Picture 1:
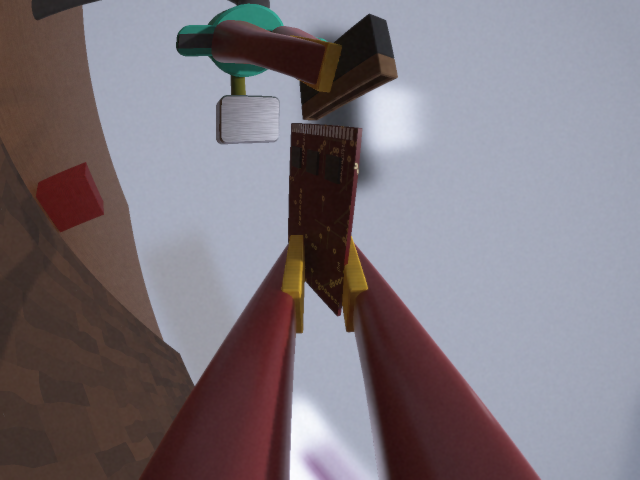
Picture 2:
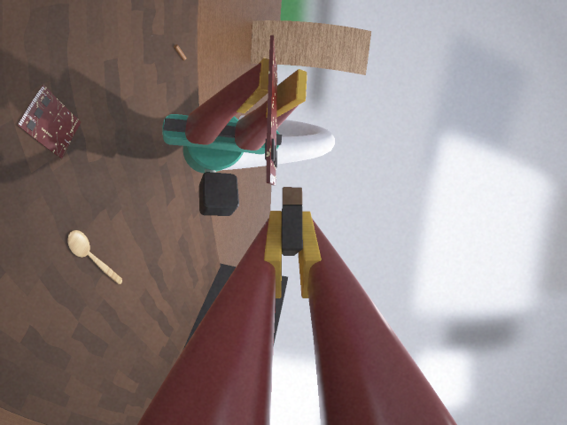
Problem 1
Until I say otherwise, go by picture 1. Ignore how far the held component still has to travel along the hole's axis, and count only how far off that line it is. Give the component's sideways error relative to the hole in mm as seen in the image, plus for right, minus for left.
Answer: -8.9 mm

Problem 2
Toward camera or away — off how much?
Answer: 3.0 mm toward the camera.

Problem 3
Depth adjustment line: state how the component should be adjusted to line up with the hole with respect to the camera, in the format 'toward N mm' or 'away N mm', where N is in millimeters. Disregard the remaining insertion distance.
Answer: away 3.0 mm

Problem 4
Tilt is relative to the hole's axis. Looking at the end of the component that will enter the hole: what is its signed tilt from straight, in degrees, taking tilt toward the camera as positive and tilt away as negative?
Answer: 15°

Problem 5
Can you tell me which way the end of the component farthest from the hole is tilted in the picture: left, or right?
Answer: Left

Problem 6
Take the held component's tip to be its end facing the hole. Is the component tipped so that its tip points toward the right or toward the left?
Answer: Its tip points toward the right.
